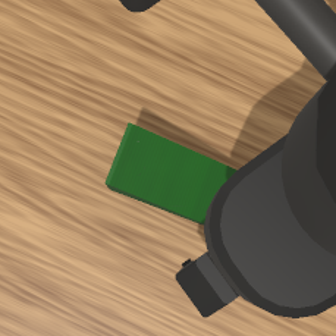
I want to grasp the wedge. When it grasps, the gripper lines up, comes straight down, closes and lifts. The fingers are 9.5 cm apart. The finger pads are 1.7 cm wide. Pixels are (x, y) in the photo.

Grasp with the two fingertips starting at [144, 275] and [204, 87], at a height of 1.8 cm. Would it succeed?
Yes
